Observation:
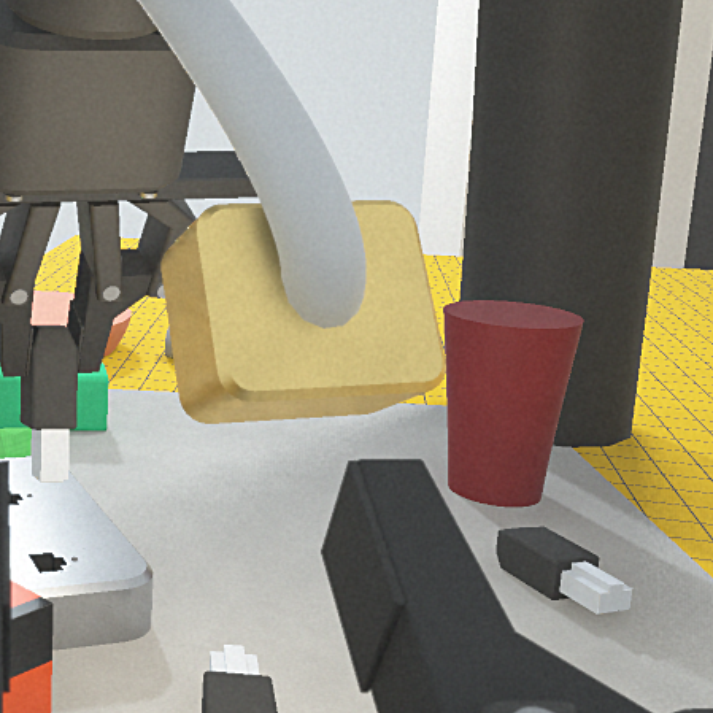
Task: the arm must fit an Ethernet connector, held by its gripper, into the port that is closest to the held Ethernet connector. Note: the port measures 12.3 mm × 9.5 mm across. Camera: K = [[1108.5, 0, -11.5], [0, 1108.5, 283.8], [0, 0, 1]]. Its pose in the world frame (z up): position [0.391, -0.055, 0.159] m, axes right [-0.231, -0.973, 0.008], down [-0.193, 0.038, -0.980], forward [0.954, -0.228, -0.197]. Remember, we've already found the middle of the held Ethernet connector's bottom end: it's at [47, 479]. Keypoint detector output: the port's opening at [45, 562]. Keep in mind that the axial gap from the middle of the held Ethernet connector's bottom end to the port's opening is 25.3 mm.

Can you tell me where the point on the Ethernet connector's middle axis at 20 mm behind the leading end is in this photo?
[48, 408]
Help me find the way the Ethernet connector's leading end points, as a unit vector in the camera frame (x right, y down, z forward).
[-0.01, 1.00, 0.00]
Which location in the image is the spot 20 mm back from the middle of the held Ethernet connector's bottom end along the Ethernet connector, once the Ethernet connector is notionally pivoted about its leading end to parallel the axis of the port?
[48, 411]
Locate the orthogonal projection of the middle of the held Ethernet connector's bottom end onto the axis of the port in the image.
[47, 479]
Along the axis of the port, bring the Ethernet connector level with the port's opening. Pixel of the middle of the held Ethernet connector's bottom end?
[45, 562]
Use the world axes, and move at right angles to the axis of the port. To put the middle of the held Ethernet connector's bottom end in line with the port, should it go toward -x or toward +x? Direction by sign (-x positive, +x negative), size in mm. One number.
0
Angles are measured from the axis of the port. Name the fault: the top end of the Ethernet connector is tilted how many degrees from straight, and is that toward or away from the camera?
11 degrees away from the camera
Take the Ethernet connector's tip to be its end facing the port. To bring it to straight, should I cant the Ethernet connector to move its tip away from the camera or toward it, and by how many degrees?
Tip away from the camera, 11°
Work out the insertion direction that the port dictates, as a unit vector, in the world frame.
[0.00, 0.00, -1.00]
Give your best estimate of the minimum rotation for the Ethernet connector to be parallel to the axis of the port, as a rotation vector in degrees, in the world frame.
[-3, -11, 0]
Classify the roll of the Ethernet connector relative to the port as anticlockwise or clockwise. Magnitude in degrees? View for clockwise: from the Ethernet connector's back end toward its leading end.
clockwise, 3°
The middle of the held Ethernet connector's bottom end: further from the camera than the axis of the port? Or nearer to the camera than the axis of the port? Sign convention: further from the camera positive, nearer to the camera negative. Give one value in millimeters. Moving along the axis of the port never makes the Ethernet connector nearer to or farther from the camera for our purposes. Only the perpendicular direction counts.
0
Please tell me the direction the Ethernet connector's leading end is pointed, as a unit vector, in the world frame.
[-0.19, 0.05, -0.98]
